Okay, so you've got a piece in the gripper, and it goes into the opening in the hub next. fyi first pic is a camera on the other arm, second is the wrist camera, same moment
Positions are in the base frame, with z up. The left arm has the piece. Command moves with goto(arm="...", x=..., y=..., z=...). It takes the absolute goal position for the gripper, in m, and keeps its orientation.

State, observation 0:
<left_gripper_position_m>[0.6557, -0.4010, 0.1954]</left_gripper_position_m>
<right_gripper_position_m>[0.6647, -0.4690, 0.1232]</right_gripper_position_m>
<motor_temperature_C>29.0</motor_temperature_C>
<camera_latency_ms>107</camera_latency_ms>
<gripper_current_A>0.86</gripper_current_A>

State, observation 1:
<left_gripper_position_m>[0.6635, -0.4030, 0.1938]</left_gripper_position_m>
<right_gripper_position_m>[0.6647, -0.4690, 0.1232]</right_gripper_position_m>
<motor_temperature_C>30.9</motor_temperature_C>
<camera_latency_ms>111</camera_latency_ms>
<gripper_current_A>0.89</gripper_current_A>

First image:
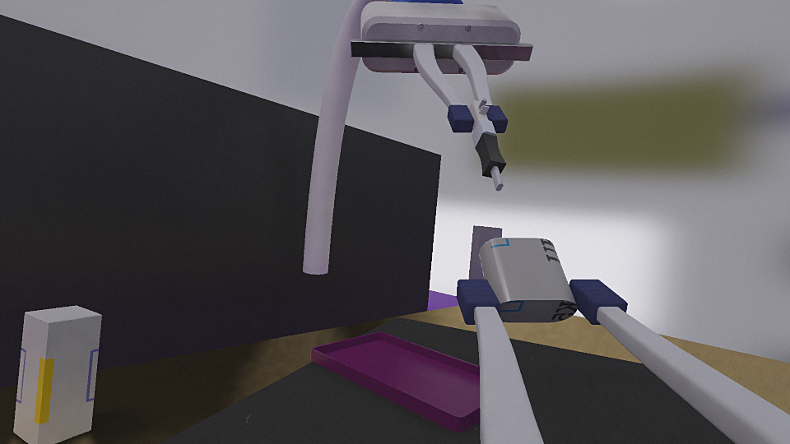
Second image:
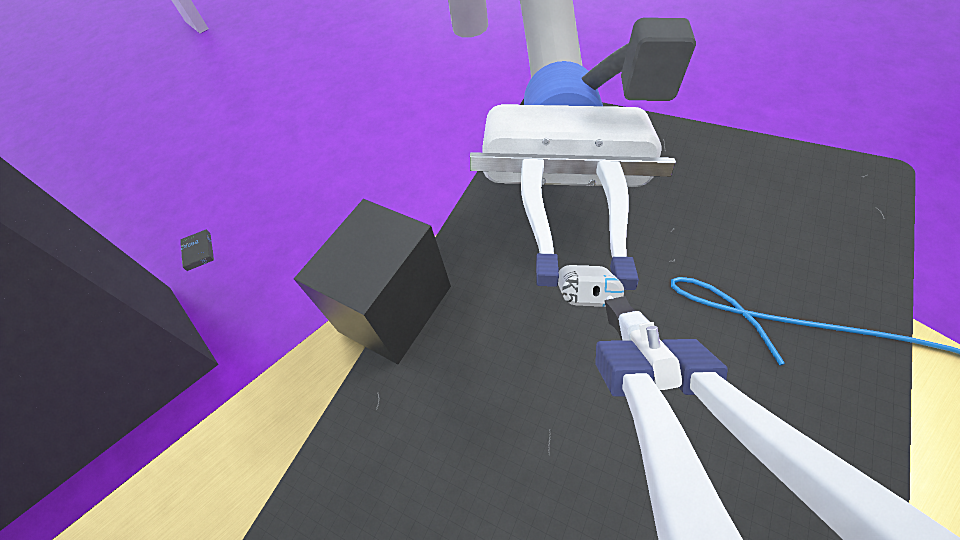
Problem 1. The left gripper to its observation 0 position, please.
goto(arm="left", x=0.6557, y=-0.4010, z=0.1954)
